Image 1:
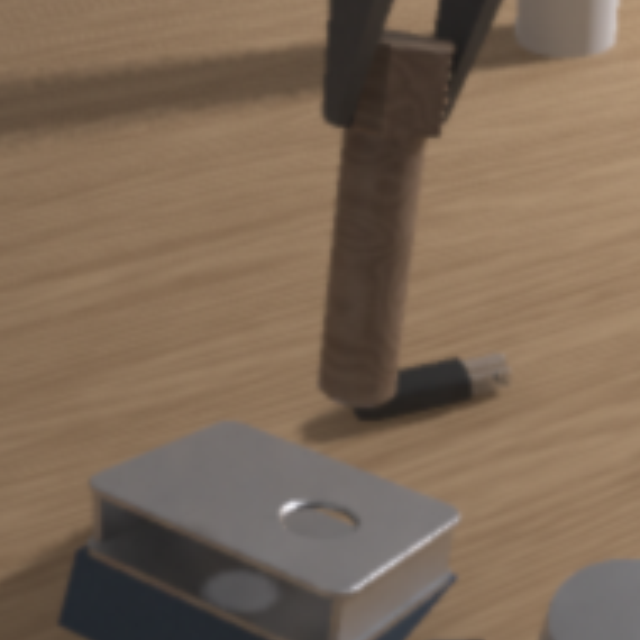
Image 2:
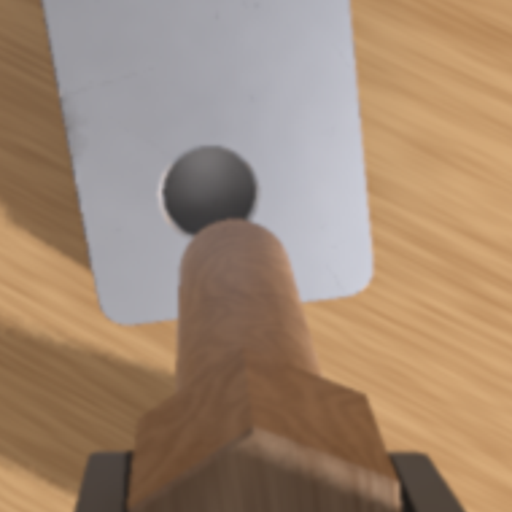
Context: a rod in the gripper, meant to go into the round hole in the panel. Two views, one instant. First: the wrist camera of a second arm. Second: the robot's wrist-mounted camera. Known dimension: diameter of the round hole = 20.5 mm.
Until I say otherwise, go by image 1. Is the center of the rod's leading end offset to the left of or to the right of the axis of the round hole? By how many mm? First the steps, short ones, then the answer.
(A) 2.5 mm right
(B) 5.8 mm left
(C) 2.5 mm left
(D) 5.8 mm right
Leading end at [355, 394], round hole at [319, 519]
Gap along the axis ≈ 37.7 mm
Pushed straight in, it lands at [341, 520]
Its miss has a component of 21.5 px to the right
Scale that way ≈ 3.69 px/mm
Offset = 21.5 / 3.69 = 5.8 mm
Answer: D
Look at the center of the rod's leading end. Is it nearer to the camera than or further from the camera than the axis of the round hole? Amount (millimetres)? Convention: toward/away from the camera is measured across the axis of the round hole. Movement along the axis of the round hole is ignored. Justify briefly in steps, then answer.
Image 1: leading end at [355, 394], round hole at [319, 519]
Image 2: leading end at [234, 269], round hole at [209, 195]
Let g be the gap along the axis, d the offset away from image 1's camera, and s the offset to the right in image 1
s ≈ 5.8 mm
In image 1 it looks 33.3 mm out along the axis: 0.88 g + 0.48 d = 33.3
In image 2 it looks 3.8 mm across the axis (right is positive): 0.79 d + 0.61 s = 3.8
Solving: g = 37.7 mm, d = 0.3 mm
Answer: Further, 0.3 mm
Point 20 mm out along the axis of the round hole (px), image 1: [326, 453]
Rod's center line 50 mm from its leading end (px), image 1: [376, 209]
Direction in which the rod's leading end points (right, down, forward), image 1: [-0.16, 0.90, 0.40]
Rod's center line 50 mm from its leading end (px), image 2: [248, 387]
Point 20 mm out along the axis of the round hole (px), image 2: [210, 220]
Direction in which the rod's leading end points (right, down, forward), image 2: [0.04, -0.34, 0.94]
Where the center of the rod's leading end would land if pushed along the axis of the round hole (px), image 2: [227, 213]
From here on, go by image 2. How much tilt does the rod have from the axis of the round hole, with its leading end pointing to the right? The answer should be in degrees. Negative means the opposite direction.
0
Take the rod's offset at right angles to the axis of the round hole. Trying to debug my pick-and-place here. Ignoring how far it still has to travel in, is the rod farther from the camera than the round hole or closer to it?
Farther
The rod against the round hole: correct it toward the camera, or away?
toward the camera
